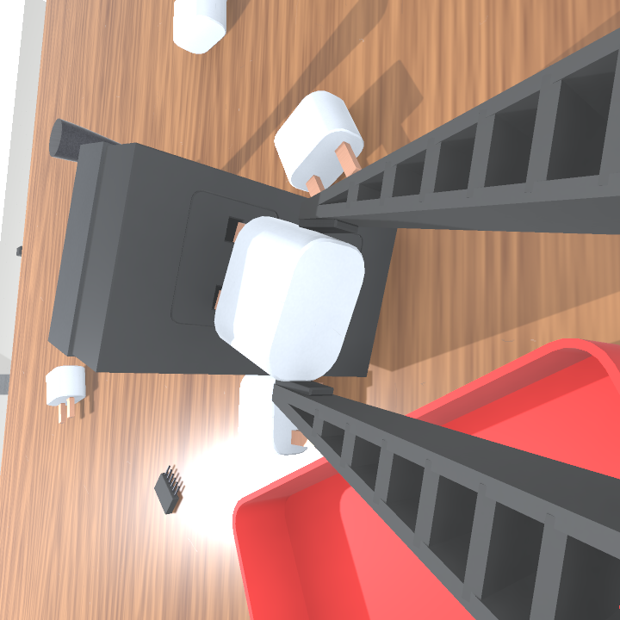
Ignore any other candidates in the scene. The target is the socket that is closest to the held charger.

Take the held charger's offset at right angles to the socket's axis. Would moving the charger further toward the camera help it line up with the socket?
No
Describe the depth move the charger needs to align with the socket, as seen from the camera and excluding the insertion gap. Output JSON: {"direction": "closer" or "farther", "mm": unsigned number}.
{"direction": "farther", "mm": 0.9}
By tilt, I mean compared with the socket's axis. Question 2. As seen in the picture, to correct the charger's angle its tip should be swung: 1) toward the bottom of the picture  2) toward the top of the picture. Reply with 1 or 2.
1
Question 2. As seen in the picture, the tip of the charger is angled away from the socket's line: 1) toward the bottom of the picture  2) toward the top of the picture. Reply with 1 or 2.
2
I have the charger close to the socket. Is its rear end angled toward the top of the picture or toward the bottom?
Bottom
